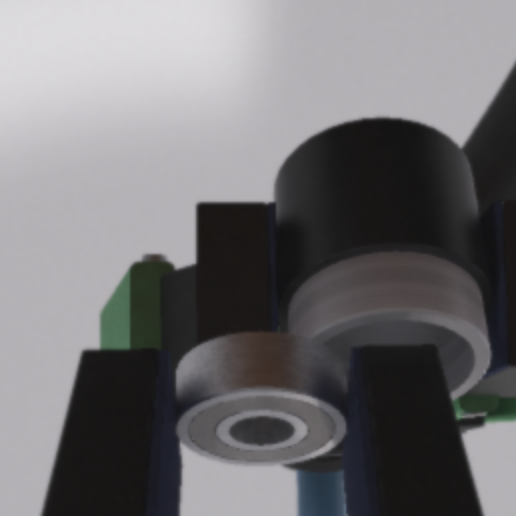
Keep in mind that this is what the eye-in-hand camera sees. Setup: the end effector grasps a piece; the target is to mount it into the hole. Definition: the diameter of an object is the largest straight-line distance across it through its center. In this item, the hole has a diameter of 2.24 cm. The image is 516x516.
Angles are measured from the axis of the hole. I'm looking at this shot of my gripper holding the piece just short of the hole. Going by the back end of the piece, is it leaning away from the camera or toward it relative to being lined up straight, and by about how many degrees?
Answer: Away from the camera, 2°
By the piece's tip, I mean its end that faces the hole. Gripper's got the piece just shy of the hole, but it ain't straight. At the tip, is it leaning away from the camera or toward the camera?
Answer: Toward
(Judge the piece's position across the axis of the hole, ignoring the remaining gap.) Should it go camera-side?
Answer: No.
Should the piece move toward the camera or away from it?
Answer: away
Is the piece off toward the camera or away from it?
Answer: toward
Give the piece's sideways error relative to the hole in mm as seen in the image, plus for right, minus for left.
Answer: -17.0 mm
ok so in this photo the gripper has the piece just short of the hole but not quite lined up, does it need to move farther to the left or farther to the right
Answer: farther to the right
